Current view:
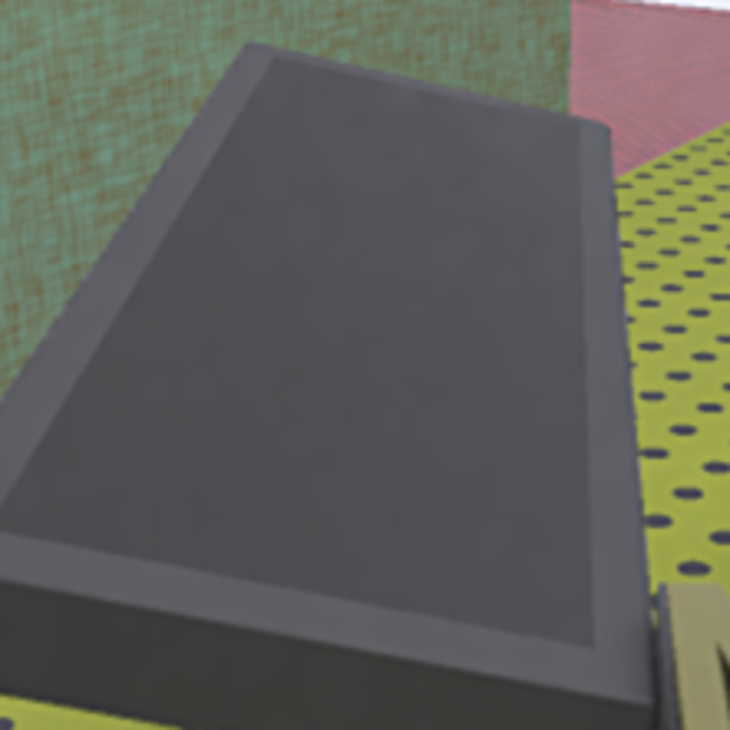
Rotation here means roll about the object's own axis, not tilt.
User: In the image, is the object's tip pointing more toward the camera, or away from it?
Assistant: away

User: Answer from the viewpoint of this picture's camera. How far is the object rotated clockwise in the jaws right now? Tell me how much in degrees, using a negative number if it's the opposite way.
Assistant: 12
